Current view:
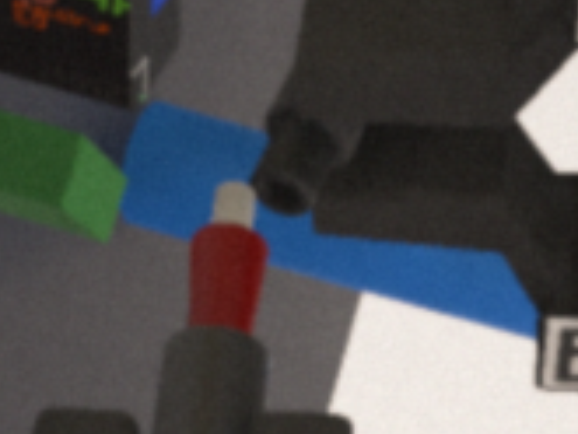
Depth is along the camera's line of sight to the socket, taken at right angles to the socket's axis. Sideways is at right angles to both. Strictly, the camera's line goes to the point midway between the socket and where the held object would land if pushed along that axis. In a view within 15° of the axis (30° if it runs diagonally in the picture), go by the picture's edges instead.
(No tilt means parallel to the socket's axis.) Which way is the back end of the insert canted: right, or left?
It's canted right.
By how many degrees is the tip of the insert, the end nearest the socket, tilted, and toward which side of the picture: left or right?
15° to the left
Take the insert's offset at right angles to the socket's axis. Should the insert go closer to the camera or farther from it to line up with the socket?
Farther
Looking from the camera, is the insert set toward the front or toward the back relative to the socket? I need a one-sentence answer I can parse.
It is set toward the front.
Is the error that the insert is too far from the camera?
No
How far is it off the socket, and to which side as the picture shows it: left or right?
4.2 mm to the left
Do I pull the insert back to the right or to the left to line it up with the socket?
right
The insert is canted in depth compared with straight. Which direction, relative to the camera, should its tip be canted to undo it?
Toward the camera
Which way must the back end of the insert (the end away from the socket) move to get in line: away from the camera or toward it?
Away from the camera
